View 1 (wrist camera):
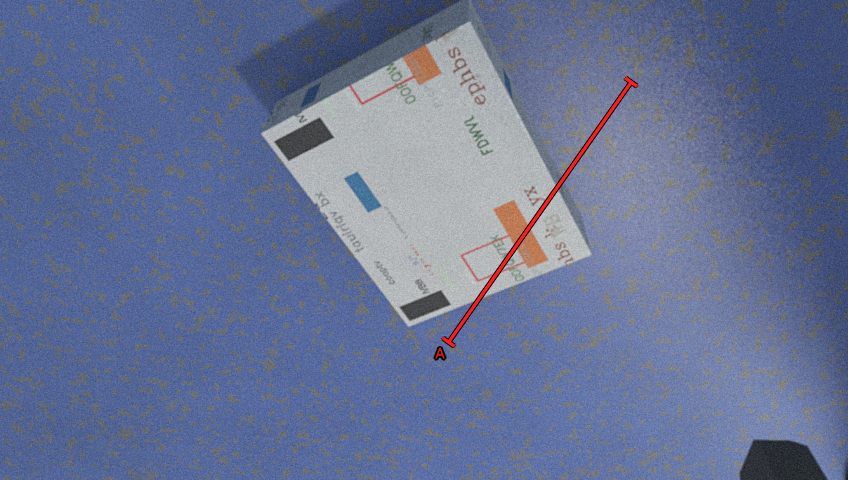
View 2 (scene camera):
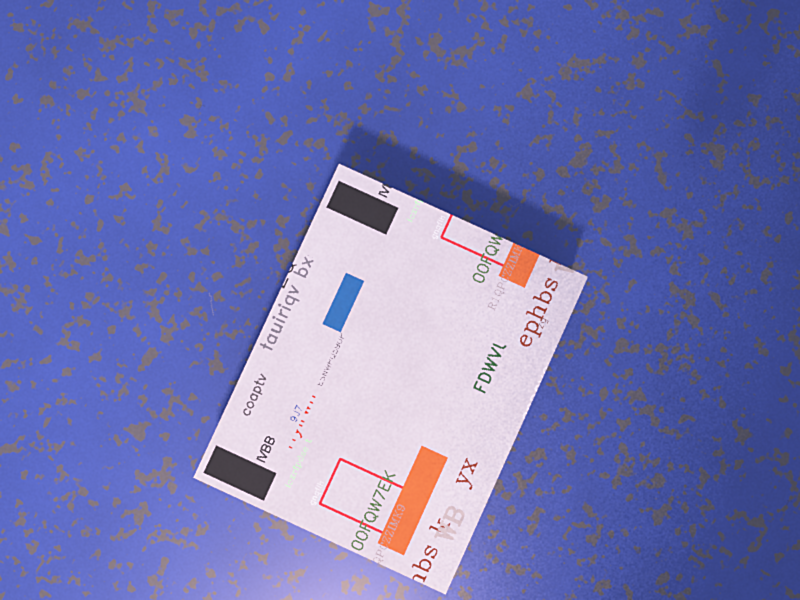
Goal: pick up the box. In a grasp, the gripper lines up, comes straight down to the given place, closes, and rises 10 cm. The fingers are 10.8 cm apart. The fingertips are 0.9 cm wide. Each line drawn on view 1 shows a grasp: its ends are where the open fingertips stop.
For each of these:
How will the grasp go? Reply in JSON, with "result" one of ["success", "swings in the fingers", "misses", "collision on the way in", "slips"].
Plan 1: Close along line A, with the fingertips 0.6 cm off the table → {"result": "slips"}
